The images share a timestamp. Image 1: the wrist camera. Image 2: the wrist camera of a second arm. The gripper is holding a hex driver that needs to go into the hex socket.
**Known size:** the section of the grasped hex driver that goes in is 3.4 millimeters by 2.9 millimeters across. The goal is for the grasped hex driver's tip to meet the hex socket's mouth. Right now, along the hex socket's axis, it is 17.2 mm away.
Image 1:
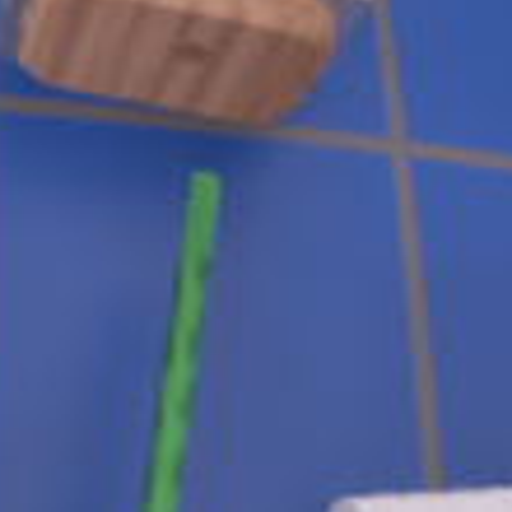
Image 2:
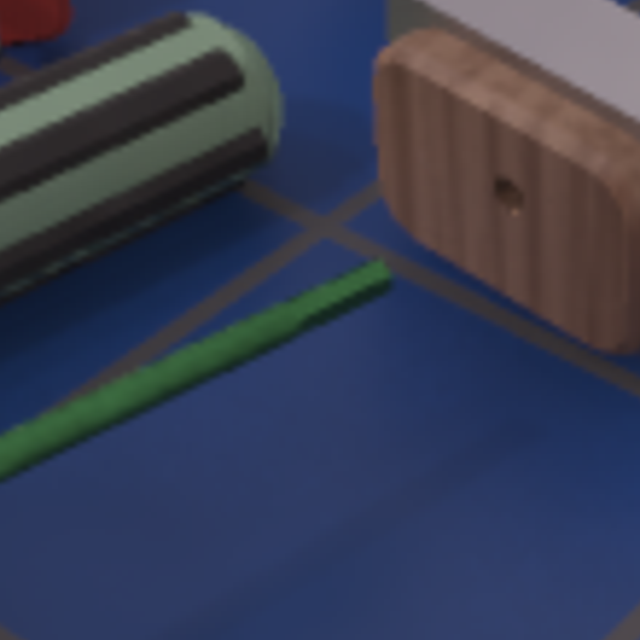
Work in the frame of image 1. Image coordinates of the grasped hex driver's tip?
[205, 178]
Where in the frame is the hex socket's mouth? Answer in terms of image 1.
[191, 54]
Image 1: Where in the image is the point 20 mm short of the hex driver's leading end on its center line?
[182, 341]
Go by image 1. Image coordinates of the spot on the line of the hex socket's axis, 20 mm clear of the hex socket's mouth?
[182, 205]
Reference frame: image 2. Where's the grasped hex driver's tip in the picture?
[383, 274]
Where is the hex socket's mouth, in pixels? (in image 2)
[509, 196]
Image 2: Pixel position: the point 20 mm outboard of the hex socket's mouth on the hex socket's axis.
[345, 296]
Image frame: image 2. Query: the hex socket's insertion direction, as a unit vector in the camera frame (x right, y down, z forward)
[0.63, -0.48, 0.61]
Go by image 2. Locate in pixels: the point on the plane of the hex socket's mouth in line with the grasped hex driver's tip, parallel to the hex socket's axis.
[524, 188]
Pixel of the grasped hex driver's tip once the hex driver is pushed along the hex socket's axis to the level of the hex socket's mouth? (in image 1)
[211, 49]
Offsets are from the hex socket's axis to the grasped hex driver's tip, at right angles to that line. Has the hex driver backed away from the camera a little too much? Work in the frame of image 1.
No
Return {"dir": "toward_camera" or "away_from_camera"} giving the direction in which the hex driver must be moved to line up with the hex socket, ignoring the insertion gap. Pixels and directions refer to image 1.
{"dir": "away_from_camera"}
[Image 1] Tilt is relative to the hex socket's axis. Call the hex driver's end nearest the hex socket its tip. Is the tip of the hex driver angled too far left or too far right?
Too far right
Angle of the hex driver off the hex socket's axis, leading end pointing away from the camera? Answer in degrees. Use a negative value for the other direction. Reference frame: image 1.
4
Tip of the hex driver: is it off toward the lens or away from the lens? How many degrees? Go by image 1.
Away from the lens, 4°
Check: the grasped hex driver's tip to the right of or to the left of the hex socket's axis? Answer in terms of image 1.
Right
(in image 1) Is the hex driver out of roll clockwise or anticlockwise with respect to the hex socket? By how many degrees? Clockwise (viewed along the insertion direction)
Can't tell exactly from this view: somewhere between 22° clockwise and 19° anticlockwise. I'd look again from closer, or from another side.
